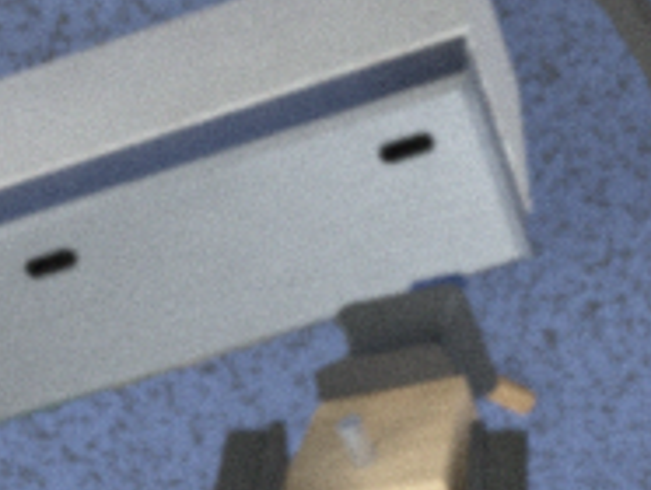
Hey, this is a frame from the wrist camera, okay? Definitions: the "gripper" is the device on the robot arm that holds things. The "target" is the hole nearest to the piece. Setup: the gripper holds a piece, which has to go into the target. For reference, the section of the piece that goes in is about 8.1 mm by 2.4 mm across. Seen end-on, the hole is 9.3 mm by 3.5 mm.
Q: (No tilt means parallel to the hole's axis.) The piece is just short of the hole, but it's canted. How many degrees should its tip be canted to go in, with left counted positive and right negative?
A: +9°

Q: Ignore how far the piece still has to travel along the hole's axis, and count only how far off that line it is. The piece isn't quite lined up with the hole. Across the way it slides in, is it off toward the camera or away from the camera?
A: toward

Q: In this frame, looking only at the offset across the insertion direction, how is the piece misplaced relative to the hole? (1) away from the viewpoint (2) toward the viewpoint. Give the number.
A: 2

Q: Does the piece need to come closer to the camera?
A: No.

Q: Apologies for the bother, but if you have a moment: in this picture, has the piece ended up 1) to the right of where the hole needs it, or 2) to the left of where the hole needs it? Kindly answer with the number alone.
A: 1

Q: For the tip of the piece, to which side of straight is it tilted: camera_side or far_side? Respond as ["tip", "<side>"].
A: ["tip", "camera_side"]

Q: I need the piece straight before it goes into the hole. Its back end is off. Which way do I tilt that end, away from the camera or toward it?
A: Toward the camera.
